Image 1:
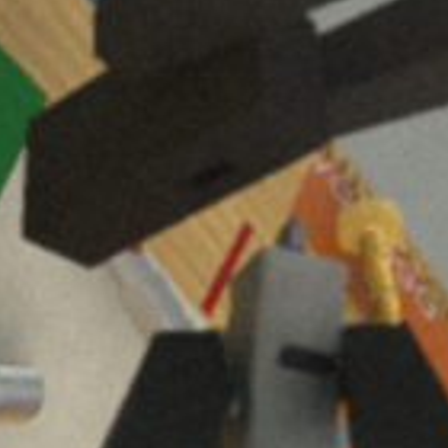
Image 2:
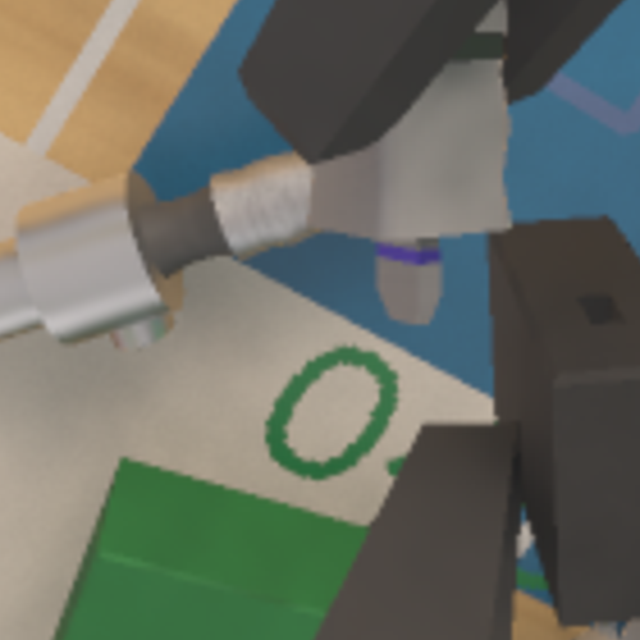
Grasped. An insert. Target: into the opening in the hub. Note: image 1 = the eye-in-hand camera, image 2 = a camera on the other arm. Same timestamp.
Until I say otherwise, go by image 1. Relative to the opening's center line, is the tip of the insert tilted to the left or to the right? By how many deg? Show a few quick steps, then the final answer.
Tip at (290, 223)
20 mm back along its center line: (277, 408)
If it were straight, that would be at (307, 403)
The difference has a component of 29.9 px to the left
At about 10.5 px/mm, that's 29.9 / 10.5 = 2.8 mm
Its tail end leans asin(2.8 / 20) = 8° that way, so its tip points to the right
So: 8 degrees right
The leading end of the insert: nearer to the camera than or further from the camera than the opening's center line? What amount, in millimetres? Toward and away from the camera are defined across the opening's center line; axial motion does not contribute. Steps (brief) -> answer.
Image 1: tip at (290, 223), opening at (209, 175)
Image 2: tip at (409, 320), opening at (600, 308)
Let g be the gap along the axis, d the offset away from image 1's camera, and s the offset to the right in image 1
s ≈ 7.8 mm
In image 1 it looks 5.3 mm out along the axis: 0.83 g + 0.55 d - 0.02 s = 5.3
In image 2 it looks -12.1 mm across the axis (right is positive): -0.88 d - 0.48 s = -12.1
Solving: g = 0.3 mm, d = 9.5 mm
So: 9.5 mm further
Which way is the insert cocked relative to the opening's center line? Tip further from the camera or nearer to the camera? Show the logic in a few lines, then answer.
If it were straight, the insert would be seen about 59° from end-on
It's seen about 62° from end-on
Its tail end leans 62 - 59 = 3° further from the camera, so its tip points nearer to the camera
So: Nearer
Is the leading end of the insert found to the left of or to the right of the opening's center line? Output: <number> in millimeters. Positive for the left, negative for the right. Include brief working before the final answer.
Tip at (290, 223), opening at (209, 175)
Gap along the axis ≈ 0.3 mm
Pushed straight in, it lands at (290, 220)
Its miss has a component of 77.4 px to the right
Scale that way ≈ 9.88 px/mm
Offset = 77.4 / 9.88 = 7.8 mm
So: -7.8
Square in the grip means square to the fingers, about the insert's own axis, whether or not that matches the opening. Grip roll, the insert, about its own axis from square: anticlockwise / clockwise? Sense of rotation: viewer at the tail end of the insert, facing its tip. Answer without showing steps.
Clockwise
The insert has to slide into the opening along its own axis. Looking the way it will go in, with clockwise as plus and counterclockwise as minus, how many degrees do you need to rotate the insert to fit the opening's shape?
+27°
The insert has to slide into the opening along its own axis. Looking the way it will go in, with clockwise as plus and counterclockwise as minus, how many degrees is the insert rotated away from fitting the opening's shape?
-27°
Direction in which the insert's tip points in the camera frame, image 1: [0.08, -0.86, 0.51]
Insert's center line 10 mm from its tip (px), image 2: (406, 162)
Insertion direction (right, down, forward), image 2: [0.03, 0.97, 0.25]
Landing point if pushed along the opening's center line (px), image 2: (409, 325)
